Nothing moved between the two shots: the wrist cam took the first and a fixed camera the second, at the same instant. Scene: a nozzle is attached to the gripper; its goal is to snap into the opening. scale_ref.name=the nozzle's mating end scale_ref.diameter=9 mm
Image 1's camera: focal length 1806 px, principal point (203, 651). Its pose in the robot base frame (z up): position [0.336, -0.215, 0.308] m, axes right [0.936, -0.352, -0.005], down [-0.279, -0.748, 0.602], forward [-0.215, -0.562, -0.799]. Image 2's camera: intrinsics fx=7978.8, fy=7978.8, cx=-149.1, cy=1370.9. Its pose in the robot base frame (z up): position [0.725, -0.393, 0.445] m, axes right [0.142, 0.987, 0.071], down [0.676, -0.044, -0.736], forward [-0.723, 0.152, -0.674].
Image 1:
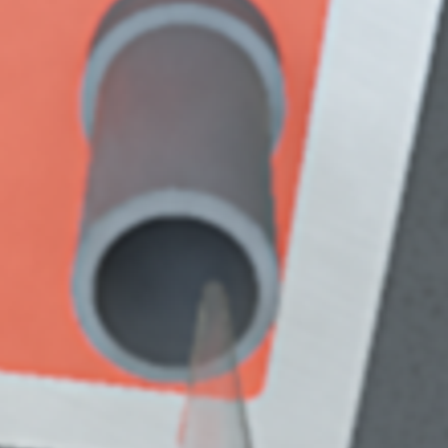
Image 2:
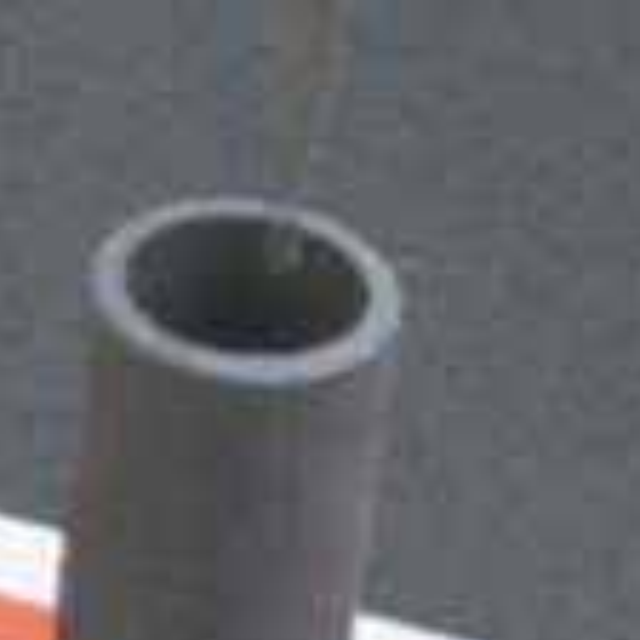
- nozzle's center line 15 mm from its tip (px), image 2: (303, 70)
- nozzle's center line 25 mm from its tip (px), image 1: (214, 425)
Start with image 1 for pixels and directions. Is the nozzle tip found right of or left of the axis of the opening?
right
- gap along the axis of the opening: 0.43 cm
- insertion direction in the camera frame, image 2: [-0.07, 0.74, 0.67]
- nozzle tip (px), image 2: (277, 268)
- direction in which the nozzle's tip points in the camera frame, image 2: [-0.07, 0.74, 0.67]
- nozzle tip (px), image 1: (214, 290)
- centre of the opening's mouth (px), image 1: (175, 293)
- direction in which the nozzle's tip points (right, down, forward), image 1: [0.00, -0.60, 0.80]
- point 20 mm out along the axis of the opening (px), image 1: (171, 395)
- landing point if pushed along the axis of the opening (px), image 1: (214, 271)
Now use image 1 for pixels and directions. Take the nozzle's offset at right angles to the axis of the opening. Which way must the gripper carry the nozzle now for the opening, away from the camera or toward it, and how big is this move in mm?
Away from the camera, 2.4 mm.
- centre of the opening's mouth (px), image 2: (246, 285)
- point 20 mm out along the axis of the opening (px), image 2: (279, 23)
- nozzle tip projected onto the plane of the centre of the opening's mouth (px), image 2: (270, 322)
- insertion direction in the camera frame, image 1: [0.00, -0.60, 0.80]
